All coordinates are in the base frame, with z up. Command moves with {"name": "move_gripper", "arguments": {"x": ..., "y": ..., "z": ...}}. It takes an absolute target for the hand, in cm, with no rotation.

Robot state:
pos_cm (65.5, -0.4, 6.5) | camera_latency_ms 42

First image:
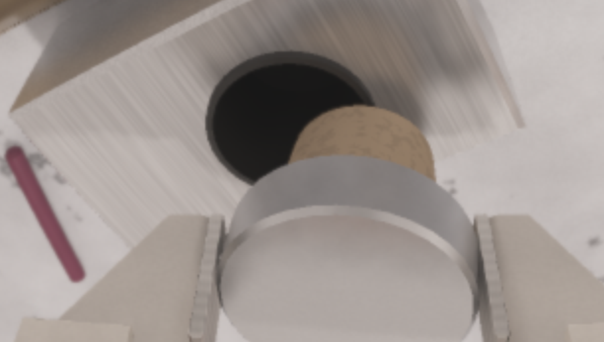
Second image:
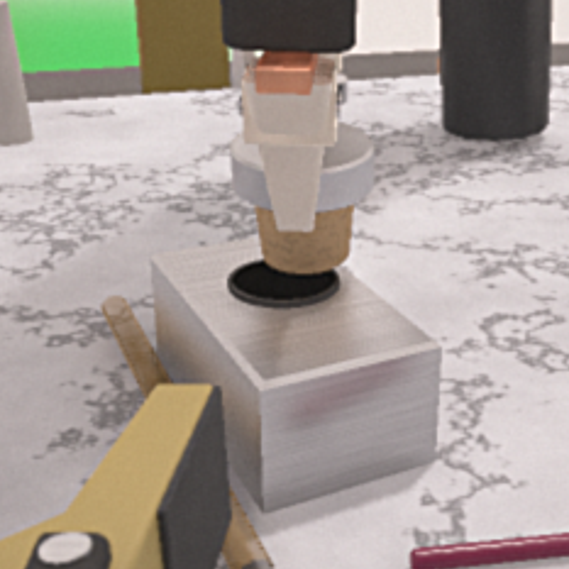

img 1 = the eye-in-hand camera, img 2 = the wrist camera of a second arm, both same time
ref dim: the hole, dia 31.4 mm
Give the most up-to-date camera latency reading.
42 ms
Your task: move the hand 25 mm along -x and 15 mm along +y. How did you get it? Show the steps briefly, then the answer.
Now at (65.5, -0.4, 6.5)
Move by (-2.5, 1.5, 0.0)
x: 65.5 - 2.5 = 63.0
y: -0.4 + 1.5 = 1.1
z: 6.5 + 0.0 = 6.5
Answer: {"name": "move_gripper", "arguments": {"x": 63.0, "y": 1.1, "z": 6.5}}
